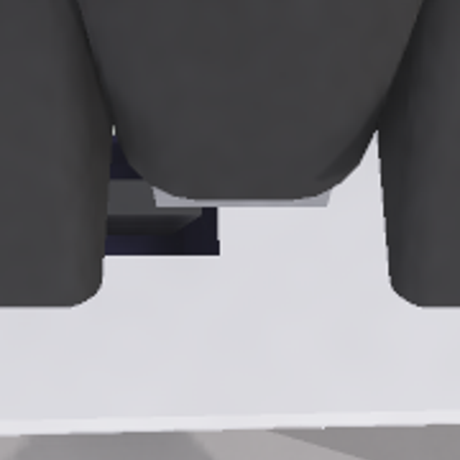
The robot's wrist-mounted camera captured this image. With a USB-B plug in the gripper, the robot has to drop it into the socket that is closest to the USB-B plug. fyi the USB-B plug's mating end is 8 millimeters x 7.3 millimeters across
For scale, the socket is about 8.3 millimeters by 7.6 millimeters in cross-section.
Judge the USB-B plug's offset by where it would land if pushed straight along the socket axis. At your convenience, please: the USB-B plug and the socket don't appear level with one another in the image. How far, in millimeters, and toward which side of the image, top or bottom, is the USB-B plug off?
Toward the bottom, 1.3 mm
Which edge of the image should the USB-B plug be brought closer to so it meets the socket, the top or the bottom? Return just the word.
top
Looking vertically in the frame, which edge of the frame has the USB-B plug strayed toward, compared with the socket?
The bottom edge
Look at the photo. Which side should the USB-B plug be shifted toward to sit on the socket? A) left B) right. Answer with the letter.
B
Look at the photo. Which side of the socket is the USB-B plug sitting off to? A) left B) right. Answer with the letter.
A
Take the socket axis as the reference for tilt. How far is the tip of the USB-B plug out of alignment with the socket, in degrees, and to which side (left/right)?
12.5 degrees, right
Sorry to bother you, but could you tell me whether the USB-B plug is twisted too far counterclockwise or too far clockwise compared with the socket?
Clockwise
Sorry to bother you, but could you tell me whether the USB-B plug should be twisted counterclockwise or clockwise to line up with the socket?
Counterclockwise
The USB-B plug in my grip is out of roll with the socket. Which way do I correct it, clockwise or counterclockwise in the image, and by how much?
Counterclockwise, by 1.9°.
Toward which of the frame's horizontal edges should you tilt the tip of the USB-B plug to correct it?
Toward the top edge
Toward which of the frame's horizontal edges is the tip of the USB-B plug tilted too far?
Toward the bottom edge
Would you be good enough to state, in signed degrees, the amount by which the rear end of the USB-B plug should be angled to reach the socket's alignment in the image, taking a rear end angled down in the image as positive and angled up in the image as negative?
+3.3°
